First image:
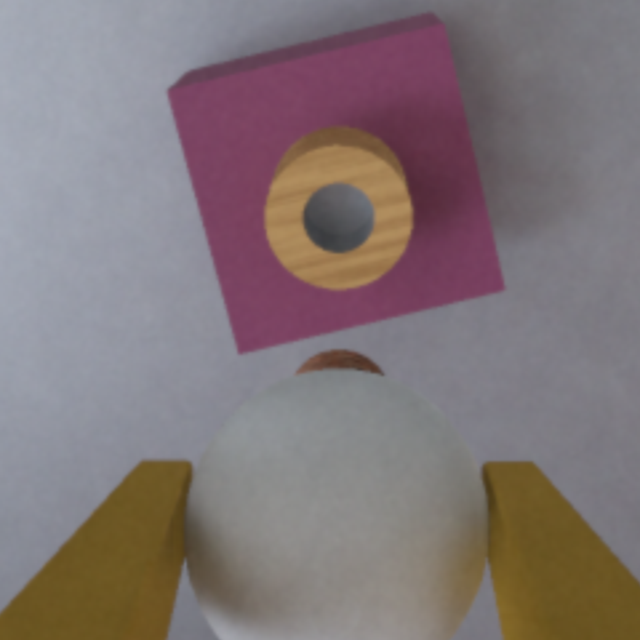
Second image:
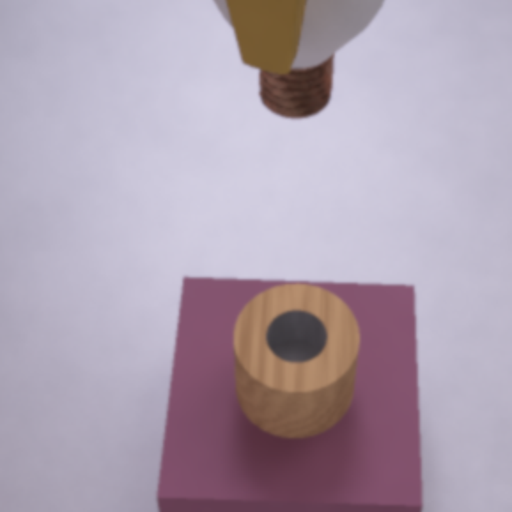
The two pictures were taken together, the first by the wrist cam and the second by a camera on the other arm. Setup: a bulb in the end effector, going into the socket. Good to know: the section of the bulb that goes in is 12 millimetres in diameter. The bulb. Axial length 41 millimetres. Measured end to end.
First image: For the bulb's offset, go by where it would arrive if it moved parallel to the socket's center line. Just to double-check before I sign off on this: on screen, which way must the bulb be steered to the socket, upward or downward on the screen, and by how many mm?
Upward, 1.6 mm

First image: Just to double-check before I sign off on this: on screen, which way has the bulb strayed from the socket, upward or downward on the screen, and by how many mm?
Downward, 1.6 mm

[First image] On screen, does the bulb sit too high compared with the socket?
No
